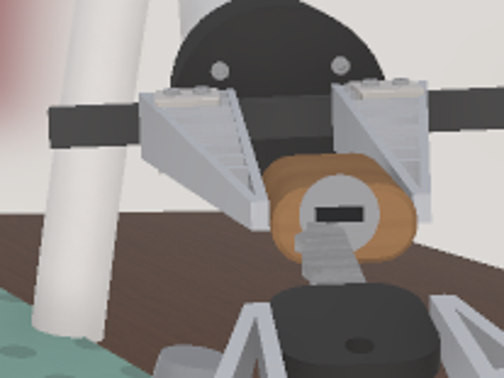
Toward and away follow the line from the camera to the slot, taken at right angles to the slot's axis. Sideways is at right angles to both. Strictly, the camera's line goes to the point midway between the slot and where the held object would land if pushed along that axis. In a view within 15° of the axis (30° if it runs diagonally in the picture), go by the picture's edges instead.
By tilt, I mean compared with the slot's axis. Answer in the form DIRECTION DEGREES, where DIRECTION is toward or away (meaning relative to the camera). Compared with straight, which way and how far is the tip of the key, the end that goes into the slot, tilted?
toward 6
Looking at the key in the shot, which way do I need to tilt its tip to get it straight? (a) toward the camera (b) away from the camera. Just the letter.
b
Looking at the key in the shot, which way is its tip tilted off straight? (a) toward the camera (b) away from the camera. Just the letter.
a
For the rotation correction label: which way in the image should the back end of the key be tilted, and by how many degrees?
Right, 3°
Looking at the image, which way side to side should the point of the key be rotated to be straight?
Left
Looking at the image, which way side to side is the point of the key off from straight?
Right
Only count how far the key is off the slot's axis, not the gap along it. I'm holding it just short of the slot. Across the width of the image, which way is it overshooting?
To the left.
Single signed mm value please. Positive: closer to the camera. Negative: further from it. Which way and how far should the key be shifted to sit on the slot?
-4.3
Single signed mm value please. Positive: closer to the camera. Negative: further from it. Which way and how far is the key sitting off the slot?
4.3
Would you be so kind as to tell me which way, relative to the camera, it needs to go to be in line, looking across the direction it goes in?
Away from the camera
